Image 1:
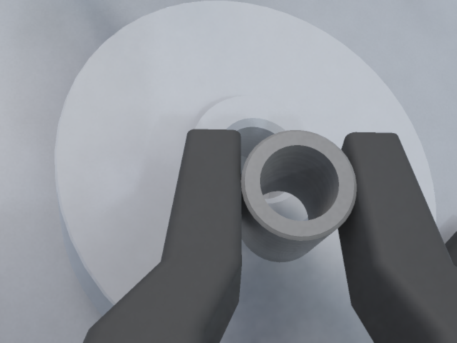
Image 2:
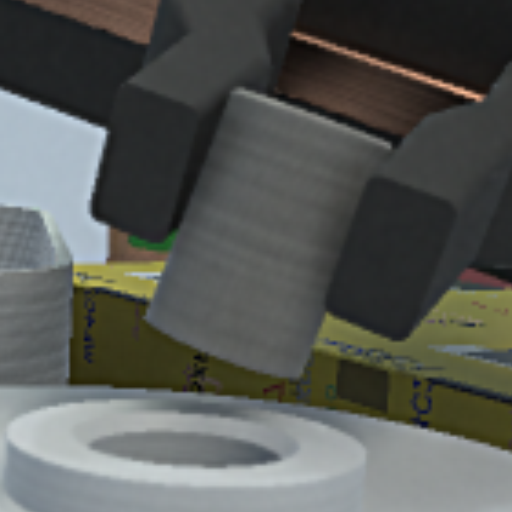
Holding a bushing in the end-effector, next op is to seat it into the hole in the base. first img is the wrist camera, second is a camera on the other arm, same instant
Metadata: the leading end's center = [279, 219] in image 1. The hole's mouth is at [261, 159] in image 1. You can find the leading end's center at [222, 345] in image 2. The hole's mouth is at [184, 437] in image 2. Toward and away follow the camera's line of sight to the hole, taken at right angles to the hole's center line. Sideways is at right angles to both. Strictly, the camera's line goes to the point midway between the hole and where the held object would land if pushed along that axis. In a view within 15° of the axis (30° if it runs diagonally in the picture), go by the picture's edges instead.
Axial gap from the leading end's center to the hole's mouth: 6.9 mm
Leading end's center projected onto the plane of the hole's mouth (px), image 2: [218, 404]
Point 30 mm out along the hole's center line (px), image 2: [202, 144]
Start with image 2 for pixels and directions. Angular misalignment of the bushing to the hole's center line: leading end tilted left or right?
Left
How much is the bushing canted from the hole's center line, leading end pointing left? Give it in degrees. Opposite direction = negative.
18
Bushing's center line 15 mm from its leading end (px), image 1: [288, 201]
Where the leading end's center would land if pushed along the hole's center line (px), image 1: [267, 227]
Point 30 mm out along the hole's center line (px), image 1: [319, 95]
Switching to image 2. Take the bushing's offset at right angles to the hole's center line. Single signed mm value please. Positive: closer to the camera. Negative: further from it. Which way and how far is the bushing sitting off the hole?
-17.3
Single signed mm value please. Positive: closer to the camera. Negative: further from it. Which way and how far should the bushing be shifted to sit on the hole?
17.3
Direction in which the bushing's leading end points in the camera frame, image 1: [-0.02, 0.33, 0.94]
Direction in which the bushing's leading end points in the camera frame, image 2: [-0.34, 0.92, 0.18]
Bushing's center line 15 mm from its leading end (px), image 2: [271, 223]
